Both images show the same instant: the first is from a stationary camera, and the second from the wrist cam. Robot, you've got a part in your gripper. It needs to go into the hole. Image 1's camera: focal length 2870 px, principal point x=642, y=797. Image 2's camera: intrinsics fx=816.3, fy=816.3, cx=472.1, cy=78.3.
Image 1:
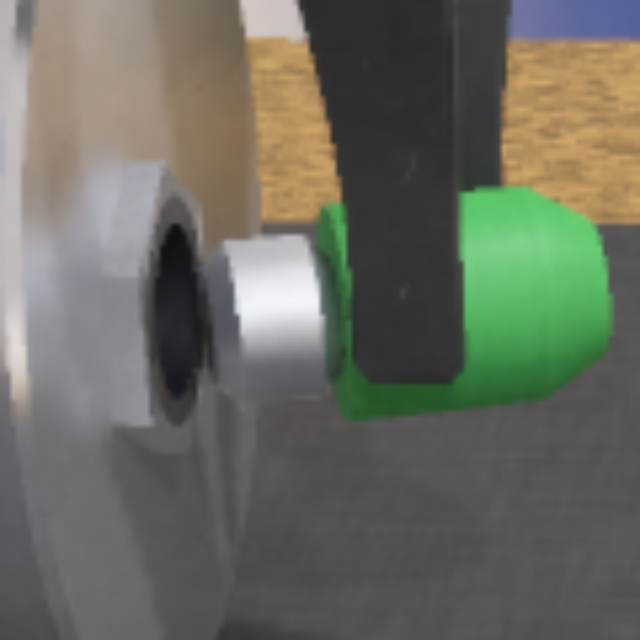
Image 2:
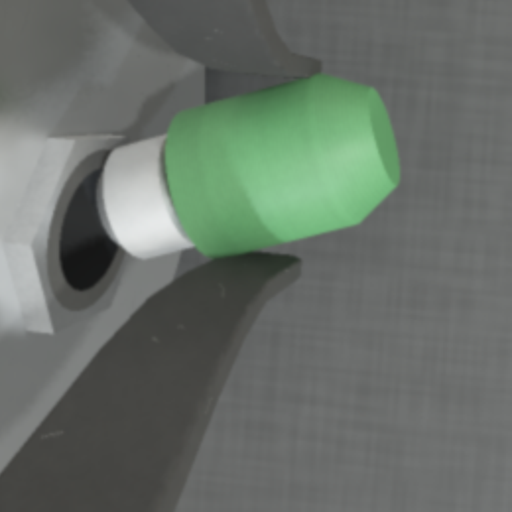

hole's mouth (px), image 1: x=176, y=311
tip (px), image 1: x=207, y=327
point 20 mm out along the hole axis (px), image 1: x=361, y=315
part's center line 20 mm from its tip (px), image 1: x=389, y=308
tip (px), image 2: x=120, y=206
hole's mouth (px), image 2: x=94, y=228
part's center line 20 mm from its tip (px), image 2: x=241, y=174
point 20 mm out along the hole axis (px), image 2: x=221, y=242
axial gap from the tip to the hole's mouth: 2 mm
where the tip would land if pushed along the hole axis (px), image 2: x=105, y=204
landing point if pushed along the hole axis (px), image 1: x=186, y=326
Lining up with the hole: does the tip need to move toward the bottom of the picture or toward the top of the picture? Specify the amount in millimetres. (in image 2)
4 mm down
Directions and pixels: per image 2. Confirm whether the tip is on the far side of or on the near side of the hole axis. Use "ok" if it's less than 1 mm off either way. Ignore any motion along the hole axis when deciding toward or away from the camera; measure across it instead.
far side
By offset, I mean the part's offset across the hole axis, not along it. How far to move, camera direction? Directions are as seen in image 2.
2 mm toward the camera.
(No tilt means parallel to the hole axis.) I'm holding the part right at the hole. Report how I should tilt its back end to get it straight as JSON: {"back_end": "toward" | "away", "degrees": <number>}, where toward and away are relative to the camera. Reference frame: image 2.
{"back_end": "away", "degrees": 5}
